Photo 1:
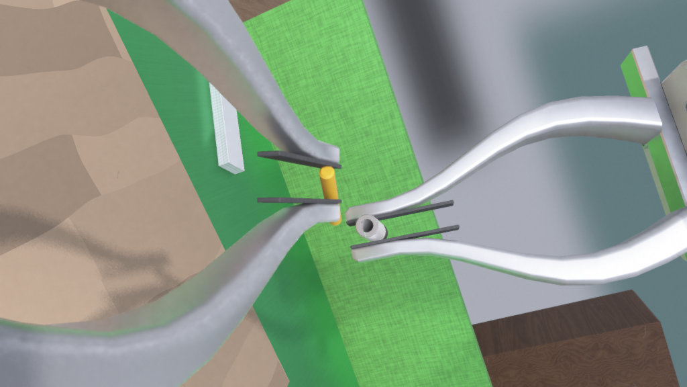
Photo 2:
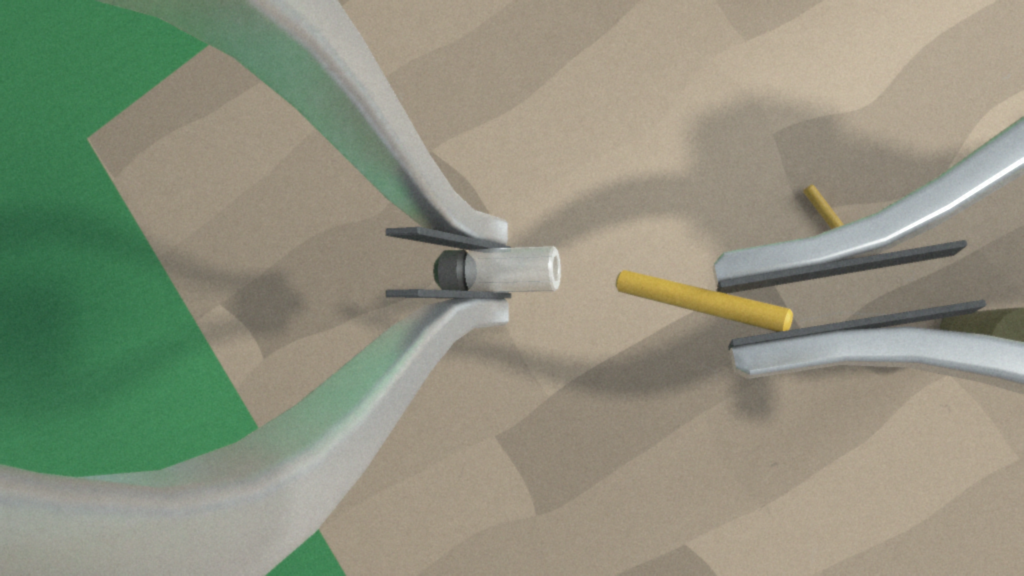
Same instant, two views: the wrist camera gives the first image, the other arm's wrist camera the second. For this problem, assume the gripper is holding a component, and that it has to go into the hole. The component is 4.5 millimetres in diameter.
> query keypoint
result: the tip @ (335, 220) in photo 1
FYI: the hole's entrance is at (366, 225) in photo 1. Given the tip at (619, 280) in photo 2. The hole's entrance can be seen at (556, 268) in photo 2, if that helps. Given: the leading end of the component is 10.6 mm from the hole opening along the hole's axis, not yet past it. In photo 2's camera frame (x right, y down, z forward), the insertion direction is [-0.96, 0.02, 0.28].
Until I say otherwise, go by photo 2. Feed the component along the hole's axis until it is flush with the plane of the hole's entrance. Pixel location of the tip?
(566, 281)
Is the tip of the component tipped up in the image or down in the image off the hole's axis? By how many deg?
14.0° up
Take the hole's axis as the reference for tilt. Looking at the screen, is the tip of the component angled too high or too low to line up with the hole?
Too high
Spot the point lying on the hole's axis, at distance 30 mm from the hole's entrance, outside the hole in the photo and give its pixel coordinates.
(720, 264)
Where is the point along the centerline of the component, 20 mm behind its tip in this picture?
(718, 304)
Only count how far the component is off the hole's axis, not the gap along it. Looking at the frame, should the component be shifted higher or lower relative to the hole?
Higher
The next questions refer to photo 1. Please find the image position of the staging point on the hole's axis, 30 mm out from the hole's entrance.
(347, 211)
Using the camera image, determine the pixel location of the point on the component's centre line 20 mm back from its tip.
(330, 192)
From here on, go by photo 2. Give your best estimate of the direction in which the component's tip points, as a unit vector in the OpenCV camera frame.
[-0.85, -0.23, 0.48]
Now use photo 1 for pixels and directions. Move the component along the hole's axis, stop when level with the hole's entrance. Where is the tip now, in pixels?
(342, 224)
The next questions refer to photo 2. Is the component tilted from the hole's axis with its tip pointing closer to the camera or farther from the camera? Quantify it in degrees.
13.4° farther
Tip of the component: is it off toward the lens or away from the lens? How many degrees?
Away from the lens, 13.4°
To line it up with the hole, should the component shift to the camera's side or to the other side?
the camera's side
